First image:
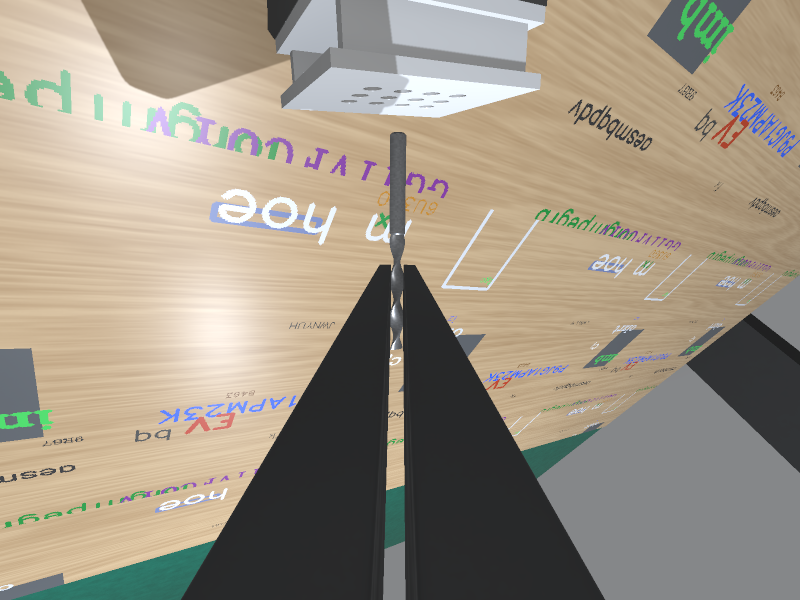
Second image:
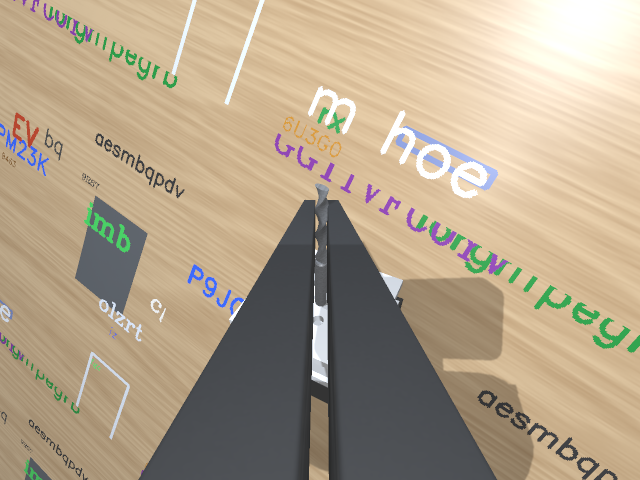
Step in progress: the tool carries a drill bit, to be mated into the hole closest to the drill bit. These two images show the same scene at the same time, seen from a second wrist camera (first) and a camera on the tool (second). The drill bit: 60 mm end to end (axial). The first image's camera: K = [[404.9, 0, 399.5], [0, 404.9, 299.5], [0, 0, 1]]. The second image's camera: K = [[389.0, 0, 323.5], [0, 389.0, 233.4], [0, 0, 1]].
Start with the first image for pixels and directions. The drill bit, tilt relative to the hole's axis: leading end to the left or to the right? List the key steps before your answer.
Leading end at (398, 133)
50 mm back along its center line: (396, 315)
If it were straight, that would be at (402, 310)
The difference has a component of 5.3 px to the left
At about 3.37 px/mm, that's 5.3 / 3.37 = 1.6 mm
Its tail end leans asin(1.6 / 50) = 2° that way, so its leading end points to the right
So: Right

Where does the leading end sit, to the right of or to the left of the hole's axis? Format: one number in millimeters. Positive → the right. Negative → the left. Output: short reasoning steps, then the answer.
Leading end at (398, 133), hole at (402, 91)
Gap along the axis ≈ 9.8 mm
Pushed straight in, it lands at (397, 93)
Its miss has a component of 5.5 px to the left
Scale that way ≈ 3.84 px/mm
Offset = 5.5 / 3.84 = 1.4 mm
So: -1.4

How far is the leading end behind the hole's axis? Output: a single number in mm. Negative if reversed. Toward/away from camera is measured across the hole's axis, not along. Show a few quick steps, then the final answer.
The first image: leading end at (398, 133), hole at (402, 91)
The second image: leading end at (320, 301), hole at (317, 320)
Let g be the gap along the axis, d the offset away from the first image's camera, and s the offset to the right in the first image
s ≈ -1.4 mm
In the first image it looks 9.9 mm out along the axis: 0.98 g + 0.19 d = 9.9
In the second image it looks 6.7 mm out along the axis: 0.56 g + 0.83 d + 0.04 s = 6.7
Solving: g = 9.8 mm, d = 1.5 mm
So: 1.5

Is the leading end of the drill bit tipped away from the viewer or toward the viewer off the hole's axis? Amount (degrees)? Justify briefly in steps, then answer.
Leading end at (398, 133)
50 mm back along its center line: (396, 315)
If it were straight, that would be at (402, 310)
The difference has a component of 5.9 px toward the viewer
At about 1.04 px/mm, that's 5.9 / 1.04 = 5.7 mm
Its tail end leans asin(5.7 / 50) = 7° that way, so its leading end points away from the viewer
So: Away, 7°
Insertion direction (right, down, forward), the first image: [-0.02, -0.96, -0.28]
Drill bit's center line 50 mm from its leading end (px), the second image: (321, 212)
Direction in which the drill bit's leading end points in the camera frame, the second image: [-0.01, 0.64, 0.76]
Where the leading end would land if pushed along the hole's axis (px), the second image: (321, 316)

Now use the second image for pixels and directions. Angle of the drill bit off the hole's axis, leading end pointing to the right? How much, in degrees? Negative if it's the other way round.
-2

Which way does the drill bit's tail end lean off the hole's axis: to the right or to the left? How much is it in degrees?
Right, 2°

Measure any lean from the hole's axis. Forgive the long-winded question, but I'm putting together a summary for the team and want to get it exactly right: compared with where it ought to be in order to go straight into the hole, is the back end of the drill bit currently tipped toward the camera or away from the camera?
Toward

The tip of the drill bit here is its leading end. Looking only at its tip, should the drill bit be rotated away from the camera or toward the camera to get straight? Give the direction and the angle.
Toward the camera, 7°
